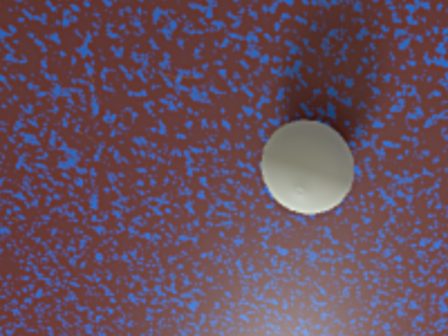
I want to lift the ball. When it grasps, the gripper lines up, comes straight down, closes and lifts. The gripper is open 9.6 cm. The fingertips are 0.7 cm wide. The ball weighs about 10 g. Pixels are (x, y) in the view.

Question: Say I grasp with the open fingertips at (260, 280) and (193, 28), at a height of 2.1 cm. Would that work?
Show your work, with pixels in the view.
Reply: Way in: clear.
Between the pads: nothing. They close 0.7 cm to the side of it.
Answer: No
